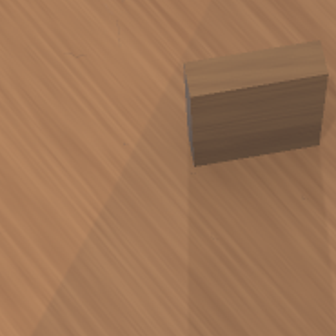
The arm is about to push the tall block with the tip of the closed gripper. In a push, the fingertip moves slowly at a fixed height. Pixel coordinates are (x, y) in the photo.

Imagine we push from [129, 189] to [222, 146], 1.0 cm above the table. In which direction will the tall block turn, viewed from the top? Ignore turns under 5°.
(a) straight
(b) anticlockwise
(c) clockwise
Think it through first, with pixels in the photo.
In the photo, it goes mostly right.
The center of mass is at [254, 106]. Projected to the push's height, it's at [253, 131].
The push's line passes through the center of mass.
Pushing right, through the center of mass, slides it with almost no turn.
Answer: a
